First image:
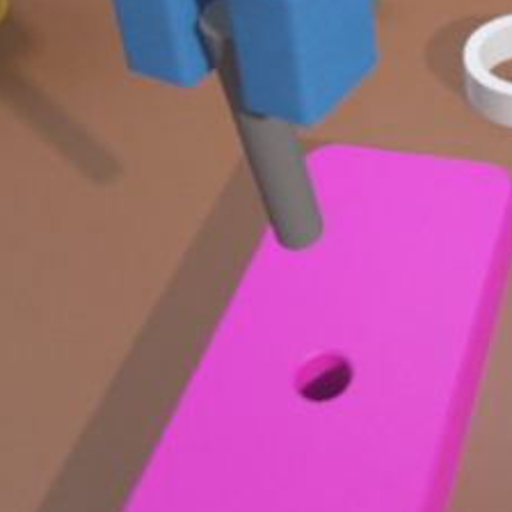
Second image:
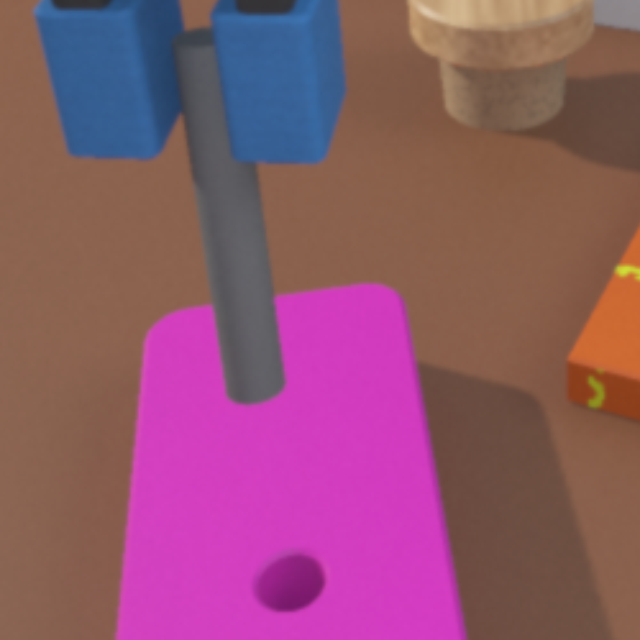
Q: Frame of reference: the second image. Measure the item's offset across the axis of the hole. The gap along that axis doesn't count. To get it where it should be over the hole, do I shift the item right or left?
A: right
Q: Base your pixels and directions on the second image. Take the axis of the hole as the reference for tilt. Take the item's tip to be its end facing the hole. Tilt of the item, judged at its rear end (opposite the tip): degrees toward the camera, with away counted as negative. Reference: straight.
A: -9°
